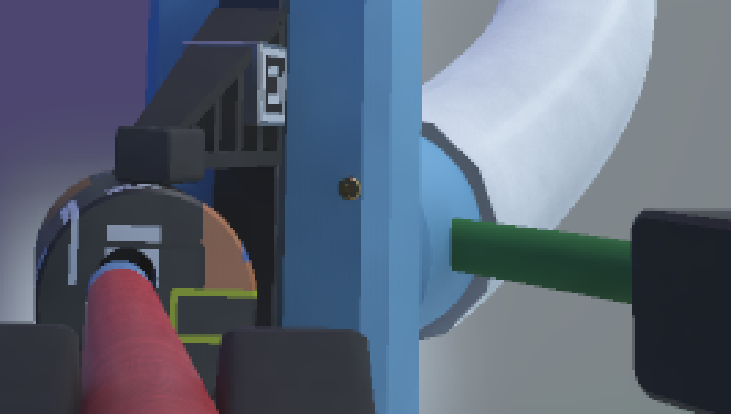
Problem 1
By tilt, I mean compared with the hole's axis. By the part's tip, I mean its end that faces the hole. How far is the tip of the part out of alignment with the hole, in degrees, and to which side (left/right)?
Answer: 3 degrees, right
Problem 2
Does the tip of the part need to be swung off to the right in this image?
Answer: No.
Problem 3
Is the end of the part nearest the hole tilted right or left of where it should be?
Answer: right
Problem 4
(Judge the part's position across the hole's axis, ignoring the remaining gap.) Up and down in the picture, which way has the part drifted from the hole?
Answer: Up
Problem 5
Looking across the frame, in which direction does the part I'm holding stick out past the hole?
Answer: To the left.
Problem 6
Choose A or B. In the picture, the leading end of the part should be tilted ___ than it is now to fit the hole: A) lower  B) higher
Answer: B
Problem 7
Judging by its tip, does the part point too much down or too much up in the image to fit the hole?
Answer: down
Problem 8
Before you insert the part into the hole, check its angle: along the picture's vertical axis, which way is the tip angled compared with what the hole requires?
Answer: Down
